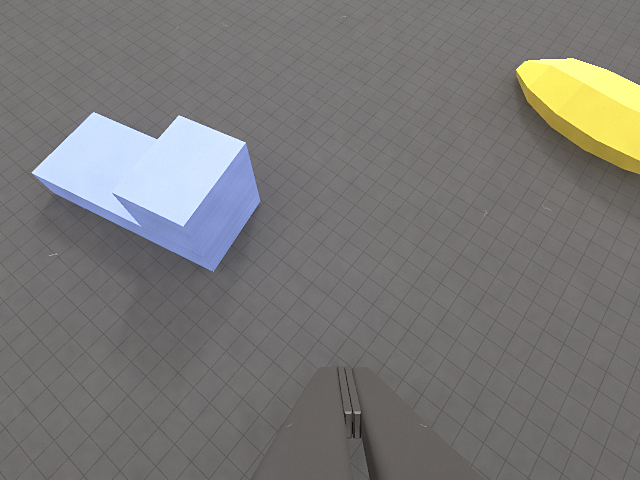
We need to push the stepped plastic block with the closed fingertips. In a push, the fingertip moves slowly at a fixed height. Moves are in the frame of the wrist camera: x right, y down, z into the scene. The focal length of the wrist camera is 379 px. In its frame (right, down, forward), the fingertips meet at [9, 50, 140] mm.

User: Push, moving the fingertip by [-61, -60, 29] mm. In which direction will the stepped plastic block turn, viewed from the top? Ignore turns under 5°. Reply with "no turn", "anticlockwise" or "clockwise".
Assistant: no turn

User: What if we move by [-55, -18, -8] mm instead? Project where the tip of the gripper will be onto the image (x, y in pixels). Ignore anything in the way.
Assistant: [187, 333]
